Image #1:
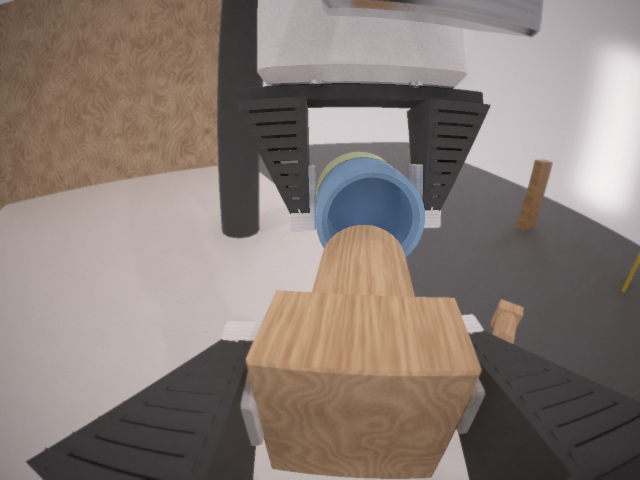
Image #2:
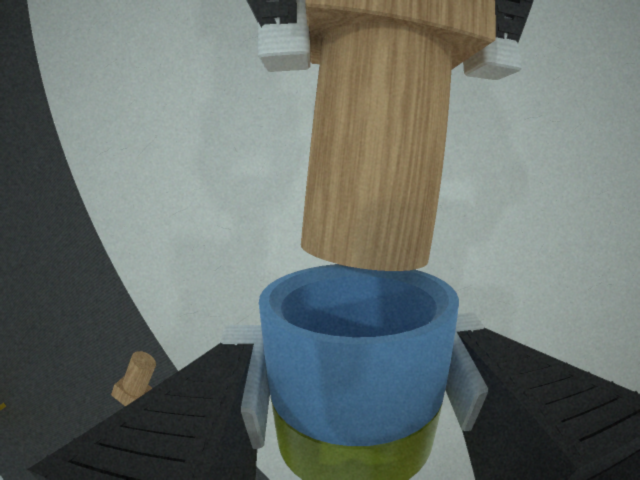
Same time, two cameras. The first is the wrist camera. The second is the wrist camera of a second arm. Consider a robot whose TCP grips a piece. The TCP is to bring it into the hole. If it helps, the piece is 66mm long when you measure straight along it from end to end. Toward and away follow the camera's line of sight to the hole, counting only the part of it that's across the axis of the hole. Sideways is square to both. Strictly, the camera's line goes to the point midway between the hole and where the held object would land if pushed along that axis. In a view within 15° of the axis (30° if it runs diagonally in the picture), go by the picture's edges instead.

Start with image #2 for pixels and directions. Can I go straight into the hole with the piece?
Not yet. Swing the piece's rear end 8° to the left, pivoting on its tip. Move the piece 1.1 mm to the left and 13.8 mm toward the viewer. Then guide it straight in.
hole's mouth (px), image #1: x=371, y=222
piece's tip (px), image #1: x=363, y=264
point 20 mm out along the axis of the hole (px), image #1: x=382, y=246
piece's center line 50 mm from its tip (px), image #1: x=360, y=375
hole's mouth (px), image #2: x=359, y=292
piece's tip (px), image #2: x=364, y=250
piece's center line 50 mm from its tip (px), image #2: x=388, y=31
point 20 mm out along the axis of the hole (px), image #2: x=358, y=183
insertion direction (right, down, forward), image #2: [0.03, 0.97, 0.24]
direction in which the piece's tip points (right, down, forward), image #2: [-0.10, 0.97, 0.22]
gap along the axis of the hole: 4.3 mm
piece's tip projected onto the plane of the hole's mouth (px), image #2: x=364, y=269
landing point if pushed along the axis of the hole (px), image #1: x=361, y=259
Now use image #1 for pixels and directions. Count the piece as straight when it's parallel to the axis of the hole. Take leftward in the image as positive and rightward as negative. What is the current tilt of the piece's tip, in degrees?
-7°
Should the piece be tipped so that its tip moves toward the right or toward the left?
Its tip should move toward the left.
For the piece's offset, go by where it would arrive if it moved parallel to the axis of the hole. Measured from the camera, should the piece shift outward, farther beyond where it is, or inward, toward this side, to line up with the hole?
Inward
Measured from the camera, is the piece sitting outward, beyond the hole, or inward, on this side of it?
Outward
